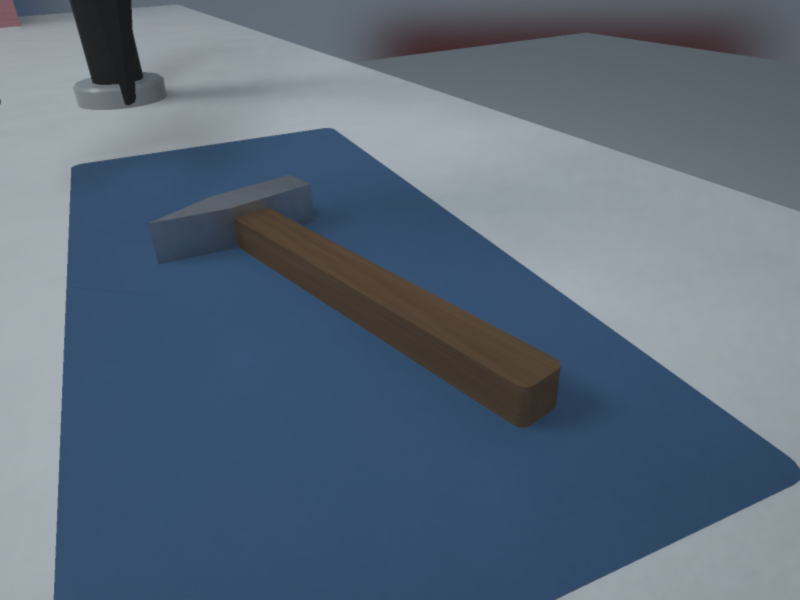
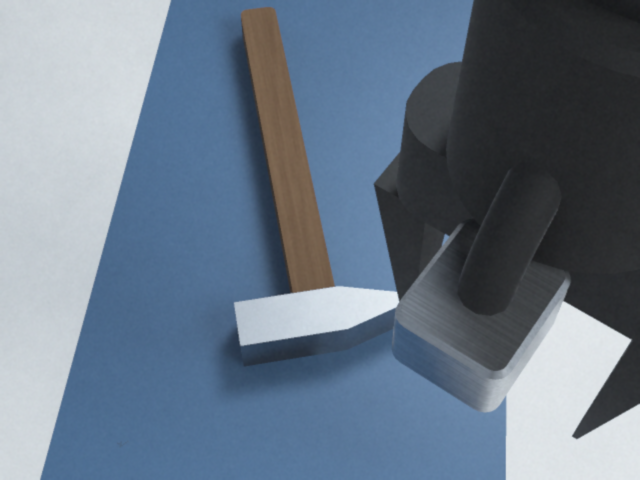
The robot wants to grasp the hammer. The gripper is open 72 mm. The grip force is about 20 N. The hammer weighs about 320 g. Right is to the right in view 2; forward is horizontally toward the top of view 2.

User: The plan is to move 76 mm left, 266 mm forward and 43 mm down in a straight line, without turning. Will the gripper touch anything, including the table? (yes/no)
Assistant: no
